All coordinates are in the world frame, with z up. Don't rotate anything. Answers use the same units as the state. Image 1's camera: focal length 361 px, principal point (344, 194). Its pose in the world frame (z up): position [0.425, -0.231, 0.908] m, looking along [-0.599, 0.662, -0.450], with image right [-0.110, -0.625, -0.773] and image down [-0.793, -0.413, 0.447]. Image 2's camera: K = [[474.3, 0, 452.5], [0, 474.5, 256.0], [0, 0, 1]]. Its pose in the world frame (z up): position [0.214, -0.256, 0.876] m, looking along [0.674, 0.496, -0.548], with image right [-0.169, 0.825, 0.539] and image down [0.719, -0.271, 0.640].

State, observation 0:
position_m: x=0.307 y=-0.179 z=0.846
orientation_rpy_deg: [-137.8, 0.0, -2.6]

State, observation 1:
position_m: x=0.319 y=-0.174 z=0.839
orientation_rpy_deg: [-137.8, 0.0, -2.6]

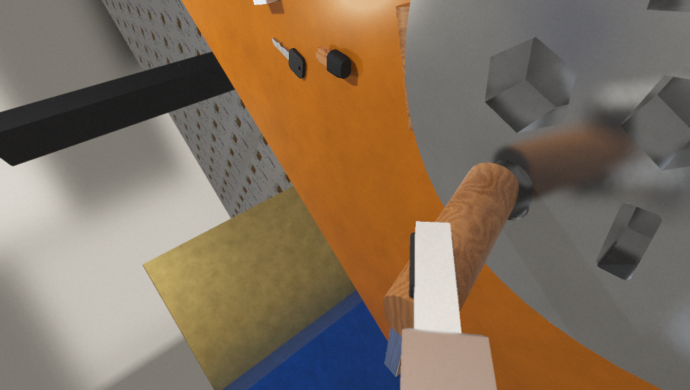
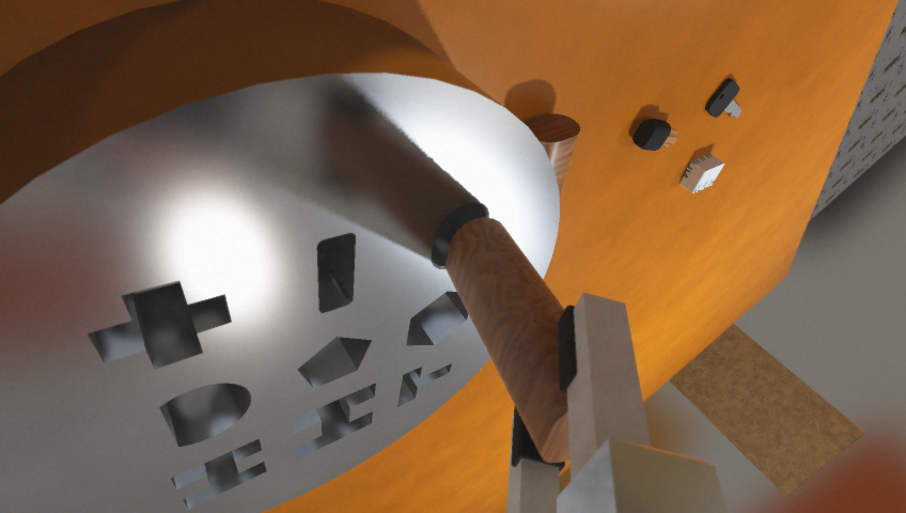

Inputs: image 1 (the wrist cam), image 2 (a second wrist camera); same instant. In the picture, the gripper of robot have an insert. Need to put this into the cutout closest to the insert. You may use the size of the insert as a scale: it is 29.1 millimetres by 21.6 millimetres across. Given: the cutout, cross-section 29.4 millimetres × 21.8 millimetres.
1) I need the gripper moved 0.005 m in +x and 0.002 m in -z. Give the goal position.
x=0.324 y=-0.174 z=0.837

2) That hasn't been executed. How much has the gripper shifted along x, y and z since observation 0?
x=0.012 y=0.005 z=-0.007
